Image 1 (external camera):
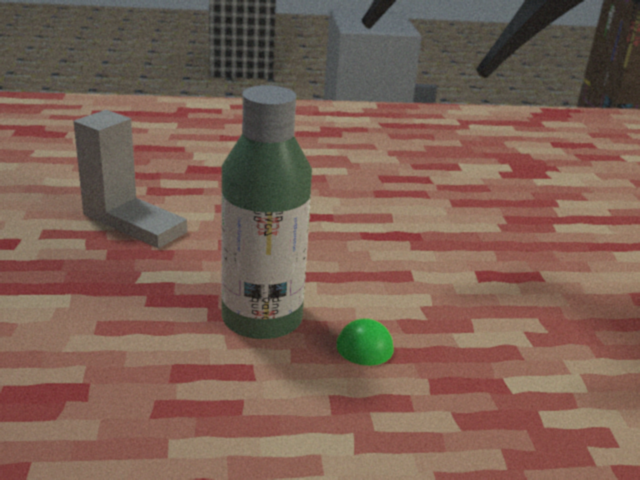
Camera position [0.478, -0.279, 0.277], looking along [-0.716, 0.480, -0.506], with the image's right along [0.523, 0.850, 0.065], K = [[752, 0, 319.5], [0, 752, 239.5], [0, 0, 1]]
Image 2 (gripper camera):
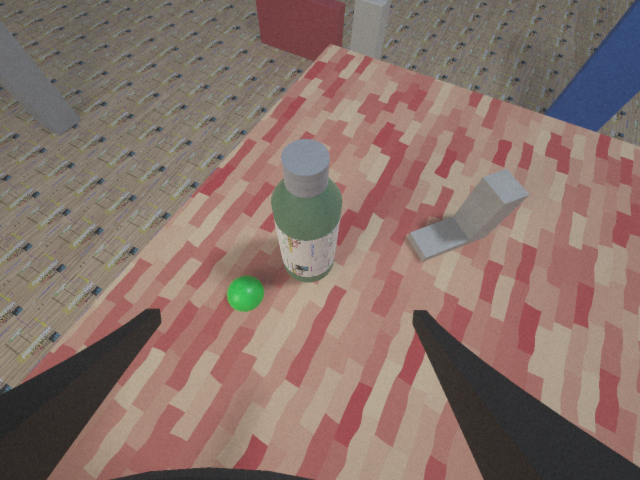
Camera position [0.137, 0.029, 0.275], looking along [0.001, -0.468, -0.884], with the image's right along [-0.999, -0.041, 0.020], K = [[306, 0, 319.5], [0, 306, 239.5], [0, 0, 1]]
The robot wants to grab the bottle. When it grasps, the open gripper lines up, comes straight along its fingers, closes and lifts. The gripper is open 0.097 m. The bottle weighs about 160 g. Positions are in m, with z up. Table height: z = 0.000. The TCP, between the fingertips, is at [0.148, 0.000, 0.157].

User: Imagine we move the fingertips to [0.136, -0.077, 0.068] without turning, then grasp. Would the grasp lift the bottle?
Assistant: No
